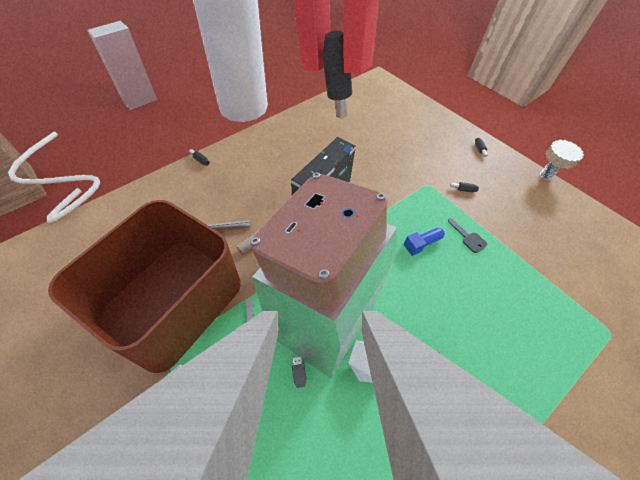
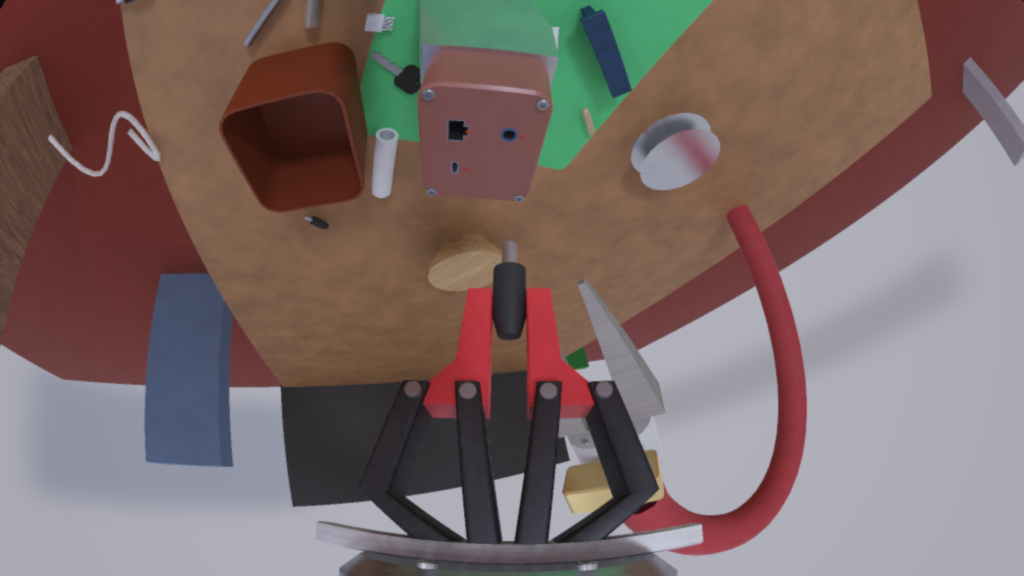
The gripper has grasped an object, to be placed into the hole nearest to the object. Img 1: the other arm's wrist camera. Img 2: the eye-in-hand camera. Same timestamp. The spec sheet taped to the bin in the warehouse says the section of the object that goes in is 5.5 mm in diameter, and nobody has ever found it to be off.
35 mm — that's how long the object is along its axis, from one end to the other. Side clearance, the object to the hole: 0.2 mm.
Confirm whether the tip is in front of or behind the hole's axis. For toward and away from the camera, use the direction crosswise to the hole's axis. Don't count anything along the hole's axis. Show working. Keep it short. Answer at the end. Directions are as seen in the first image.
The first image: tip at (341, 116), hole at (348, 213)
The second image: tip at (509, 243), hole at (509, 135)
Let g be the gap along the axis, d the offset away from the first image's camera, and s the offset to the right in the first image
s ≈ 1.7 mm
In the first image it looks 45.6 mm out along the axis: 0.7 g + 0.71 d = 45.6
In the second image it looks 38.8 mm out along the axis: 0.64 g - 0.68 d - 0.35 s = 38.8
Solving: g = 63.4 mm, d = 1.7 mm
Answer: behind
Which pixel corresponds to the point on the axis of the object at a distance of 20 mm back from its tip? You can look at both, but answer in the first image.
(337, 73)
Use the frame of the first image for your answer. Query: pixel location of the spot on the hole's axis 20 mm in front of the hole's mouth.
(345, 188)
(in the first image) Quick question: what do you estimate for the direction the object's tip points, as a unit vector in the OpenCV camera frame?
[0.14, 0.64, 0.76]
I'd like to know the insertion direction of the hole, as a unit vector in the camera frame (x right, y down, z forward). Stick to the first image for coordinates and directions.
[0.14, 0.64, 0.76]
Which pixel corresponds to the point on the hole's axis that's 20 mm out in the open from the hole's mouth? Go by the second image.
(508, 164)
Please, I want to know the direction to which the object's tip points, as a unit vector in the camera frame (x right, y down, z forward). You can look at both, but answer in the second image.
[0.00, -0.91, 0.42]
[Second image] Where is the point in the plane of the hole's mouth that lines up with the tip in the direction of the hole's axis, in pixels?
(510, 131)
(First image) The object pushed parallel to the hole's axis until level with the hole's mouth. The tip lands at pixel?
(350, 210)
